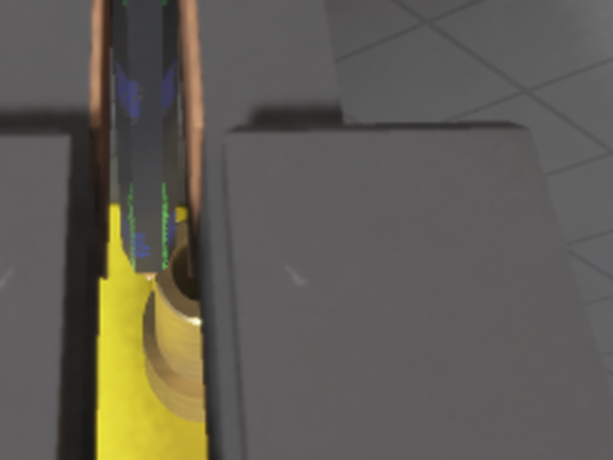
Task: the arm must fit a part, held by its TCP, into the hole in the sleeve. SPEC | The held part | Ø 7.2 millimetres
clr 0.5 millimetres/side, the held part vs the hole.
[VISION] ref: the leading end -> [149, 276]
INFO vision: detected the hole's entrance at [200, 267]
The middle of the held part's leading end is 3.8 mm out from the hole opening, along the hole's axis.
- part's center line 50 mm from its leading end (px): [145, 71]
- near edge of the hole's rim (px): [201, 302]
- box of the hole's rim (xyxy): [171, 234, 230, 301]
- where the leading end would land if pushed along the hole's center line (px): [149, 287]

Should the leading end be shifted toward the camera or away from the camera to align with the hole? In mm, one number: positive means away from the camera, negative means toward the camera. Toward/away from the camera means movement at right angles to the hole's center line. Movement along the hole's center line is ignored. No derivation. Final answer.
2.7

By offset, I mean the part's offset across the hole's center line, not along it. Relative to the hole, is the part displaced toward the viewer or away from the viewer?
Toward the viewer

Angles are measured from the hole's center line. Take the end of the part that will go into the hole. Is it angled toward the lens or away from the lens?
Toward the lens

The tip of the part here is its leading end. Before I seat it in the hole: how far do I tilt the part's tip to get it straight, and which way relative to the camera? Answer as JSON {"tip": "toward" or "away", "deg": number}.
{"tip": "away", "deg": 2}
